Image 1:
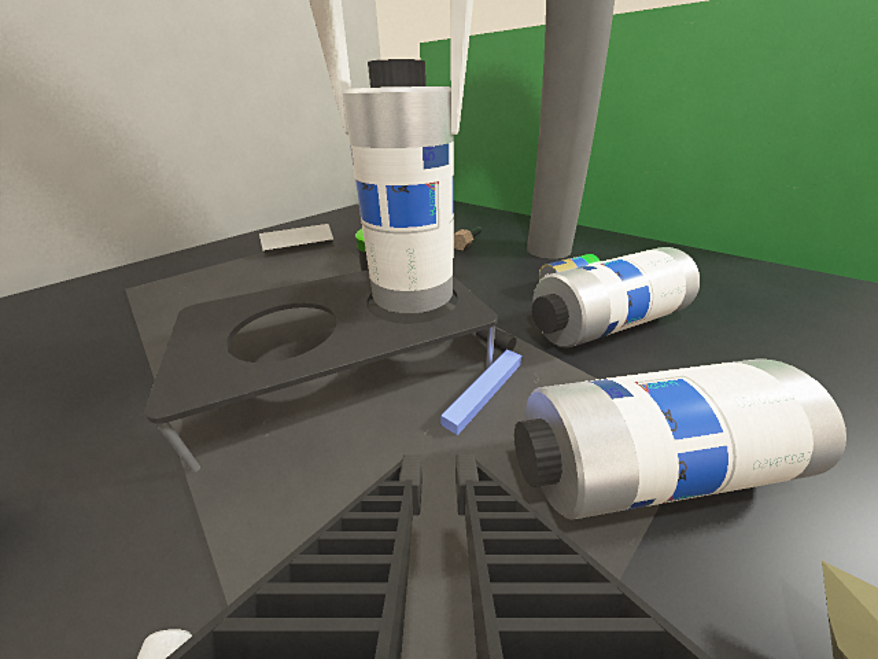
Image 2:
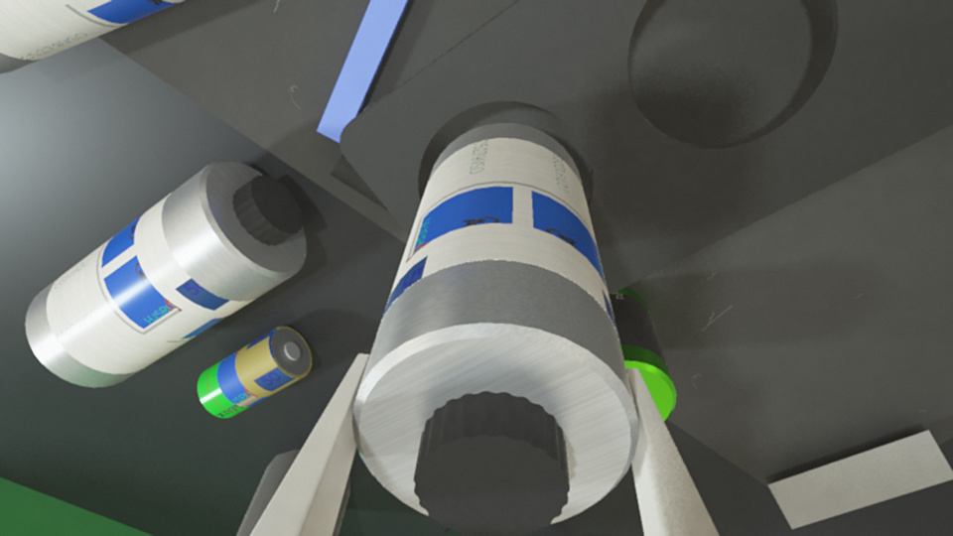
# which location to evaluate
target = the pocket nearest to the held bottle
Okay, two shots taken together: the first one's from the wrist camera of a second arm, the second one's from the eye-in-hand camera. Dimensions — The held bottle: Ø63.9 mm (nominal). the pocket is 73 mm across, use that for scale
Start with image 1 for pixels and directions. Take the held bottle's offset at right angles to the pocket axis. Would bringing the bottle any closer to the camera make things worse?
No
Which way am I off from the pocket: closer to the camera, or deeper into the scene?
Deeper into the scene.
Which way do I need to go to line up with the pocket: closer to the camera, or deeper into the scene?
Closer to the camera.
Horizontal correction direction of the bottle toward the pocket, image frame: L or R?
L
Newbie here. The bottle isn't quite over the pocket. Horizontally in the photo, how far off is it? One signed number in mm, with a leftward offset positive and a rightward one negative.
-0.8 mm
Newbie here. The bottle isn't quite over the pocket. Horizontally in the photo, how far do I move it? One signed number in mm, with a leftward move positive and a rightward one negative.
+0.8 mm
